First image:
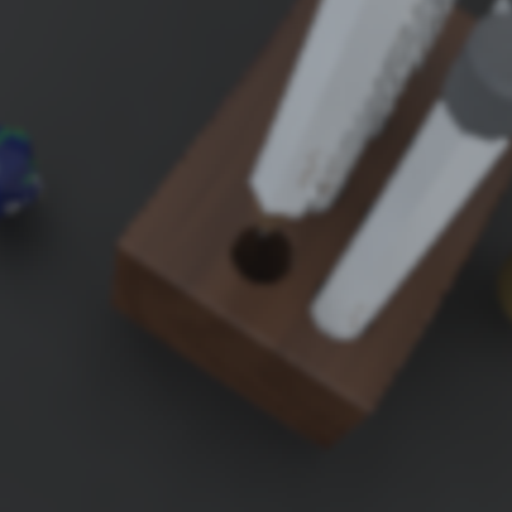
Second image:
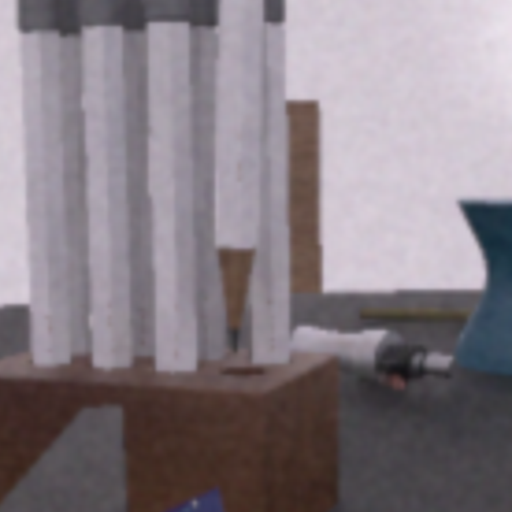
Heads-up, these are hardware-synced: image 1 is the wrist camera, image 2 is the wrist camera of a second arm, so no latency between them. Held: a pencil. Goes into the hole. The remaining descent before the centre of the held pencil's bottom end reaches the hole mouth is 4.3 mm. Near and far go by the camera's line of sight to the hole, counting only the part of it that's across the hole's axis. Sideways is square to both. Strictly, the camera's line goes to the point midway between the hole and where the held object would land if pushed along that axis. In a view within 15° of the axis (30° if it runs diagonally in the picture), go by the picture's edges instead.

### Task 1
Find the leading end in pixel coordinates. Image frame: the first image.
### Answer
x=261, y=232
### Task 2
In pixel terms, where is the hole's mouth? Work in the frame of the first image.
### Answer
x=263, y=253
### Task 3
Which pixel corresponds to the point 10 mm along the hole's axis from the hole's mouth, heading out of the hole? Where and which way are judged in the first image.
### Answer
x=272, y=233
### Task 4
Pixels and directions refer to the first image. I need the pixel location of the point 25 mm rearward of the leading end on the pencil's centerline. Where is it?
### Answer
x=286, y=181
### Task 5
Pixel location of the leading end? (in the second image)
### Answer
x=234, y=353
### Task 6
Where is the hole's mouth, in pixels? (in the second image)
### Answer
x=243, y=371
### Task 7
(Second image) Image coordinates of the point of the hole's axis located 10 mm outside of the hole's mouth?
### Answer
x=242, y=326
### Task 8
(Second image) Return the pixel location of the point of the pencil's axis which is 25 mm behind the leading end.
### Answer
x=236, y=238
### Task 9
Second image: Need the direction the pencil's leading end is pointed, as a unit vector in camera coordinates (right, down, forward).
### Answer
[-0.01, 0.97, 0.24]
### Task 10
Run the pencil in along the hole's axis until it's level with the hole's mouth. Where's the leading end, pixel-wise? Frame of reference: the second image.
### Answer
x=234, y=372
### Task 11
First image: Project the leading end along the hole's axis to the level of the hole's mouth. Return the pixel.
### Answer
x=257, y=241
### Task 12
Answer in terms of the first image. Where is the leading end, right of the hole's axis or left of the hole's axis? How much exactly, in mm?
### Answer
1.7 mm left
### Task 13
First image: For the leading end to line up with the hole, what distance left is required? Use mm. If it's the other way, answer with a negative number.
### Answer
-1.7
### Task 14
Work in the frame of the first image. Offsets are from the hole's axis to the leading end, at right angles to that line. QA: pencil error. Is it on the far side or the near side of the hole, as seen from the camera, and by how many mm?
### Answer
Far side, 1.6 mm
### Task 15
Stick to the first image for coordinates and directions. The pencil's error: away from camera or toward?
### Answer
Away from the camera.
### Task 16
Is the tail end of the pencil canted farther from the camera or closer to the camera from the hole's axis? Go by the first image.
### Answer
Closer
